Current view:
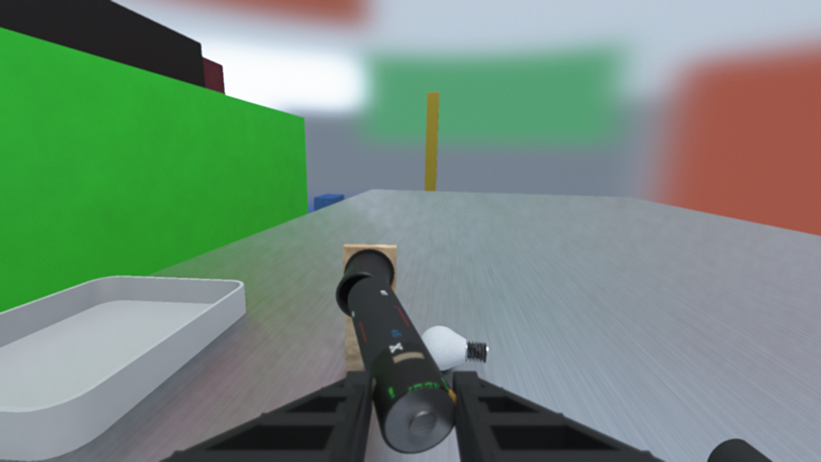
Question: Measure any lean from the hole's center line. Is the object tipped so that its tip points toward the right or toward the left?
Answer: Its tip points toward the left.
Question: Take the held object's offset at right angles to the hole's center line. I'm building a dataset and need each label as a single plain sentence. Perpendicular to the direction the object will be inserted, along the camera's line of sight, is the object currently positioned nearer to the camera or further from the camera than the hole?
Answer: It is positioned nearer to the camera.
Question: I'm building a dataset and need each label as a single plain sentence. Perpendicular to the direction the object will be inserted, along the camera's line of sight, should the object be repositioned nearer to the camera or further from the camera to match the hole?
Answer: It should be repositioned further from the camera.
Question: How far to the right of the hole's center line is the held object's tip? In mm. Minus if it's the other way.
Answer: 4.2
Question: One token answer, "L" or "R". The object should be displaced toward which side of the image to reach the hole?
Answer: L
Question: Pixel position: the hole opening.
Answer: (360, 296)
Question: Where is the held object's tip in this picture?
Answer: (370, 298)
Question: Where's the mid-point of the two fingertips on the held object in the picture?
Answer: (412, 390)
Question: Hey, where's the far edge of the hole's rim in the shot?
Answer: (354, 316)
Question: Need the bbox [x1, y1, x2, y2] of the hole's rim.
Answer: [338, 275, 382, 317]
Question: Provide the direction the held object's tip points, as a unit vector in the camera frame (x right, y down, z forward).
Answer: [-0.28, -0.23, 0.93]
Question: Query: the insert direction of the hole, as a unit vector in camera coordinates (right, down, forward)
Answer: [0.00, -0.21, 0.98]
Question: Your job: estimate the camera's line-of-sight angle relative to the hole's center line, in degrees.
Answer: 24
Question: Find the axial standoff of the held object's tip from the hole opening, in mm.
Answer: 9.8
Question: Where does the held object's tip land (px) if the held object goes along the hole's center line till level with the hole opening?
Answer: (373, 289)
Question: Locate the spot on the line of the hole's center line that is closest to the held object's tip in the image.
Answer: (357, 306)
